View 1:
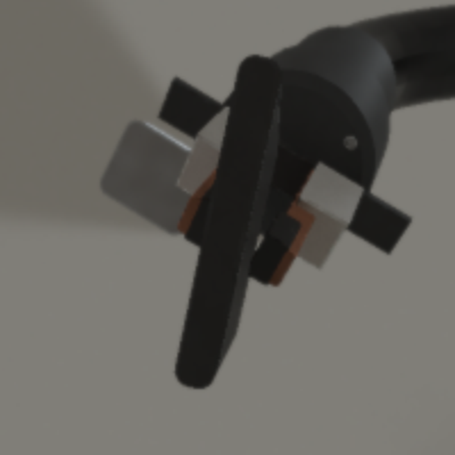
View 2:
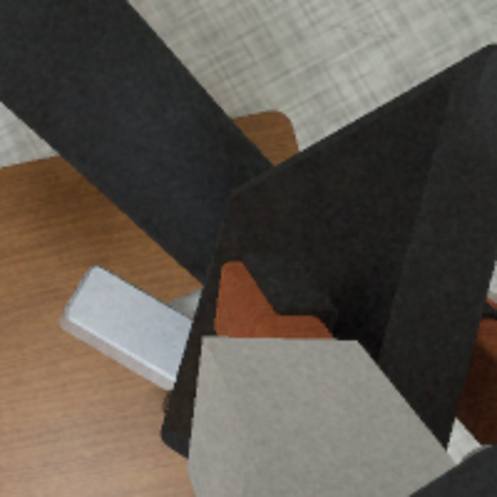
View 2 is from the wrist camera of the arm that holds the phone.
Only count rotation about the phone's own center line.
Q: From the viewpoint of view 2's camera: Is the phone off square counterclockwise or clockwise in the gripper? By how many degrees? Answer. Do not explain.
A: Clockwise, 17°
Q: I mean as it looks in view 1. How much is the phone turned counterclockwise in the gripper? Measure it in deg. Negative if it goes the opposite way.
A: 17
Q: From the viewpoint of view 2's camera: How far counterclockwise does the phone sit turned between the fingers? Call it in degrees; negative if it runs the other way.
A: -17
